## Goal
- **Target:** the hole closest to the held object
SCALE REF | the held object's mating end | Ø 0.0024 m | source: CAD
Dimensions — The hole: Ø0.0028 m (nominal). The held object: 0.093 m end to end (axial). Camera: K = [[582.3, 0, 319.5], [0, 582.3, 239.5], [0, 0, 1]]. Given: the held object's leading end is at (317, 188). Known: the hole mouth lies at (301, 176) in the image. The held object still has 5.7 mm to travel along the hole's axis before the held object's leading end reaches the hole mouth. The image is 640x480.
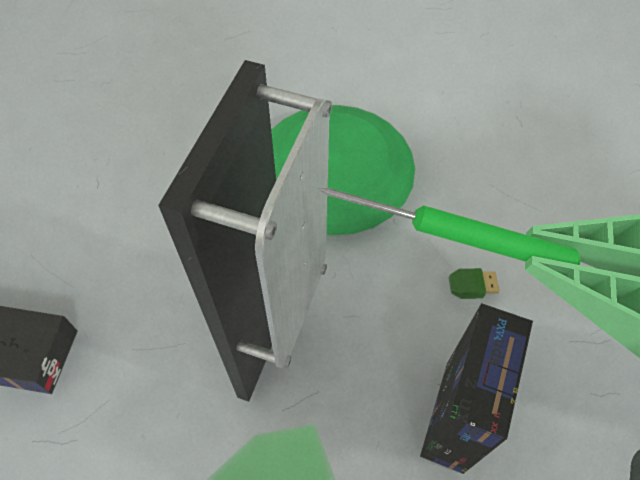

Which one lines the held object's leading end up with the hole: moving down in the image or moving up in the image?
up
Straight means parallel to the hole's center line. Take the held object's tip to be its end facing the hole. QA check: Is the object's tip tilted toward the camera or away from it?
The tip is tilted 14° toward the camera.
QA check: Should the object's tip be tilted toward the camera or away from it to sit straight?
The tip should be tilted 14° away from the camera.
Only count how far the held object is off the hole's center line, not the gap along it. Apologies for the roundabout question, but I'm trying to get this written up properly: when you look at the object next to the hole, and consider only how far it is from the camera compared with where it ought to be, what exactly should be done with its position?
Move it closer to the camera
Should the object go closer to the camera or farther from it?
Closer
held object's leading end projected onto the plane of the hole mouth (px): (302, 184)
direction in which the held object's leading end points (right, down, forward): [-0.96, -0.27, -0.07]
